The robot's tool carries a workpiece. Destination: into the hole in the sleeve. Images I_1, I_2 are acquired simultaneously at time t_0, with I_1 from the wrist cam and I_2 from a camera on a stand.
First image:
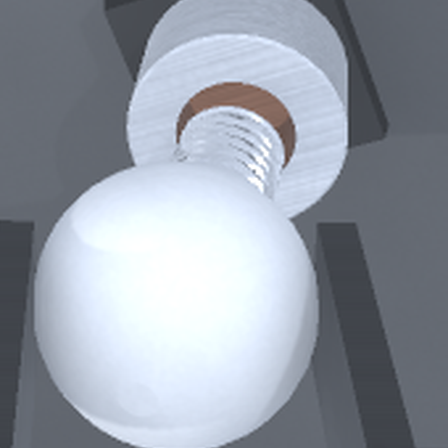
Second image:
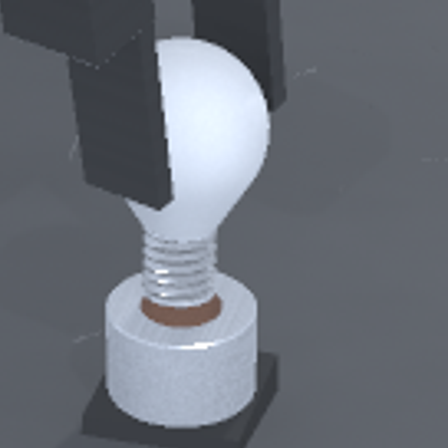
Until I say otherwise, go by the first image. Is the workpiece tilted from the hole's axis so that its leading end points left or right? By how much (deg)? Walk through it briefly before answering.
Leading end at (233, 149)
30 mm back along its center line: (168, 319)
If it were straight, that would be at (210, 307)
The difference has a component of 40.4 px left
At about 10.79 px/mm, that's 40.4 / 10.79 = 3.7 mm
Its back end leans asin(3.7 / 30) = 7° that way, so its leading end points right
=> right, 7°
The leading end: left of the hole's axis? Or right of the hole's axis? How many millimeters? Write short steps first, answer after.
Leading end at (233, 149), hole at (235, 135)
Gap along the axis ≈ 1.9 mm
Pushed straight in, it lands at (234, 141)
Its miss has a component of 0.1 px left
Scale that way ≈ 9.01 px/mm
Offset = 0.1 / 9.01 = 0.0 mm
=> 0.0 mm
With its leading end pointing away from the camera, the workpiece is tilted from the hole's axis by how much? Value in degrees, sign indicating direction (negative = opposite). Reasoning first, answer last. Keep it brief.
Leading end at (233, 149)
30 mm back along its center line: (168, 319)
If it were straight, that would be at (210, 307)
The difference has a component of 21.1 px away from the camera
At about 8.78 px/mm, that's 21.1 / 8.78 = 2.4 mm
Its back end leans asin(2.4 / 30) = 5° that way, so its leading end points toward the camera
=> -5
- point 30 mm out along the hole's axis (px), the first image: (213, 289)
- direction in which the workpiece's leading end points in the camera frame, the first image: [0.33, -0.48, 0.81]
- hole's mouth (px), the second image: (181, 305)
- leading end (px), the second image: (178, 293)
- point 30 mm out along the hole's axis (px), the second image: (181, 138)
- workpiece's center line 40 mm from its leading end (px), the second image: (184, 51)
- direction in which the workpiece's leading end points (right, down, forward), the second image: [-0.05, 0.83, 0.55]
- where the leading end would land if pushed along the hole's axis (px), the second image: (178, 303)
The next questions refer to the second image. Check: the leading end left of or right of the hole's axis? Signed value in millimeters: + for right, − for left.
-0.5
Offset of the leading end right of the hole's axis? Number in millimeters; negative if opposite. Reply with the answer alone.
-0.5
